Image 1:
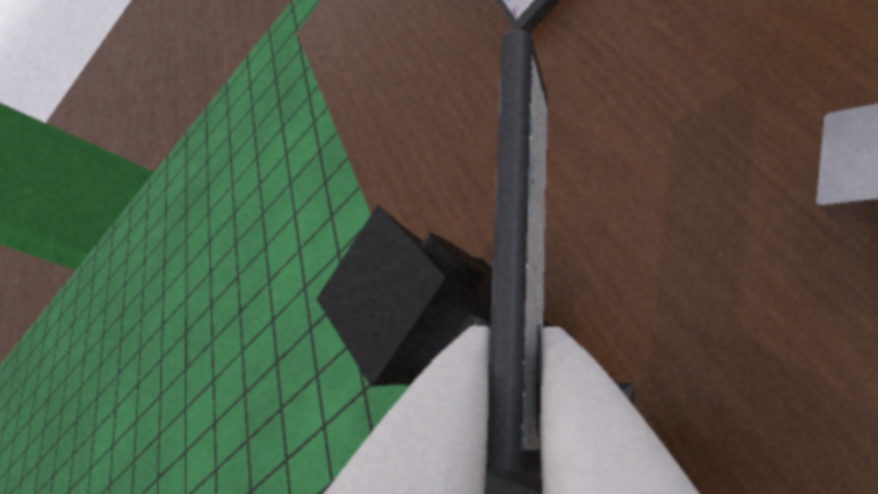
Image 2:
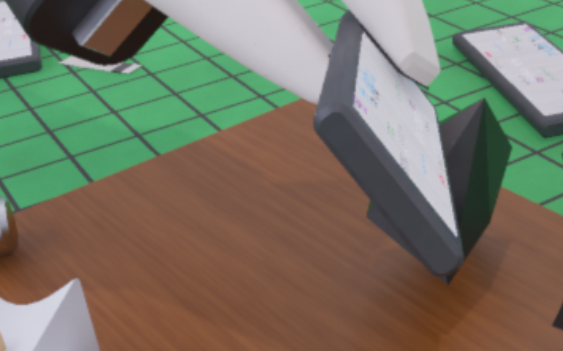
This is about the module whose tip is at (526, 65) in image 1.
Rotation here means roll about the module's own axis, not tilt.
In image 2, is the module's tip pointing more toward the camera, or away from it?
toward
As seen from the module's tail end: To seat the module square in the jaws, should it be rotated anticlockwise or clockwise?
clockwise
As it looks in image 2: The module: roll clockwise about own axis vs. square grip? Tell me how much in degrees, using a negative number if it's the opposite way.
+8.8
